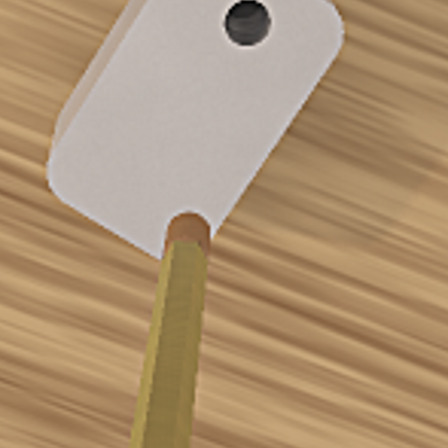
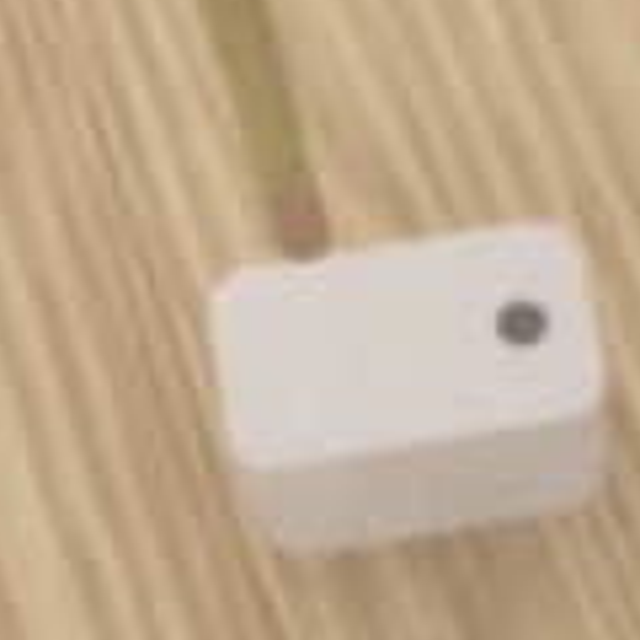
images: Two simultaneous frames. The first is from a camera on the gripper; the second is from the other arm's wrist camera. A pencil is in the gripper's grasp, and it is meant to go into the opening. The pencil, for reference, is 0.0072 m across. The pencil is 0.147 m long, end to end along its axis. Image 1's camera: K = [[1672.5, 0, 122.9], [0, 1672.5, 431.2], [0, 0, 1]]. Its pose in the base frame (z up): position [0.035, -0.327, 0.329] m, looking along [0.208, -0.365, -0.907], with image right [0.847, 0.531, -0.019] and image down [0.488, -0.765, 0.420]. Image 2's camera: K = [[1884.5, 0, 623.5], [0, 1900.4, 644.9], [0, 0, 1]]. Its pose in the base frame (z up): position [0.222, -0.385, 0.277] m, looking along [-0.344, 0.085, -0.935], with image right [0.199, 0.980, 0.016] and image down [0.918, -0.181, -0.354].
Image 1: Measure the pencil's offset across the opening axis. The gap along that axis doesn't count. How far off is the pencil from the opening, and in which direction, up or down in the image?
26.2 mm down
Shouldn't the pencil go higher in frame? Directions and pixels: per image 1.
Yes
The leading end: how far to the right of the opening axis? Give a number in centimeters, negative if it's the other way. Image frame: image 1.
-1.05
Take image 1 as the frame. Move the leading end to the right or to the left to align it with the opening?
Right
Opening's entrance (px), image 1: [247, 23]
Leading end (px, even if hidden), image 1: [189, 231]
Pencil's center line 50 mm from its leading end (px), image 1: [173, 346]
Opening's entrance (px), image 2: [522, 323]
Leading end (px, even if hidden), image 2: [305, 243]
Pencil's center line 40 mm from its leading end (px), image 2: [238, 25]
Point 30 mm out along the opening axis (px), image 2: [514, 207]
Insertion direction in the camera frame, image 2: [-0.02, 0.35, 0.94]
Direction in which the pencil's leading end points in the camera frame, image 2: [0.03, 0.39, 0.92]
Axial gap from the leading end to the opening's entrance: 3.72 cm
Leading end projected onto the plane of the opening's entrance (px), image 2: [341, 385]
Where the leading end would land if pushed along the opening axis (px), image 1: [185, 168]
